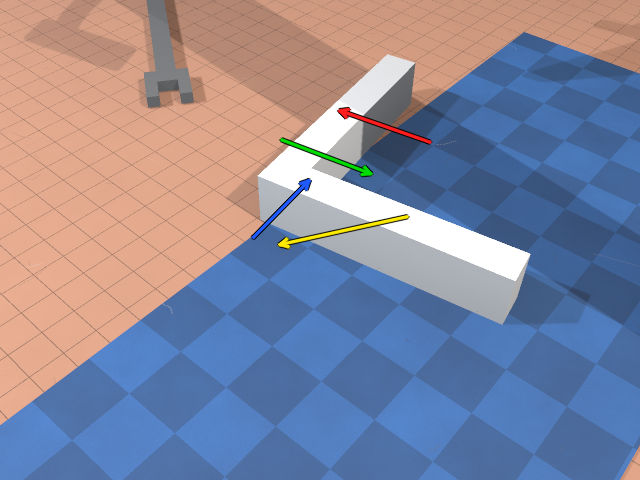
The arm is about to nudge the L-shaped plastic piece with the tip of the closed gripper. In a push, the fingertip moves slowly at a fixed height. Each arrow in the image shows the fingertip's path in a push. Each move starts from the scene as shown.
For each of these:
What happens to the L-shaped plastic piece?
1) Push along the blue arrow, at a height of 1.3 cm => It slides, and turns clockwise by about 15° (seen from above).
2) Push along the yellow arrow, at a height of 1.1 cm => It slides, and turns clockwise by about 20° (seen from above).
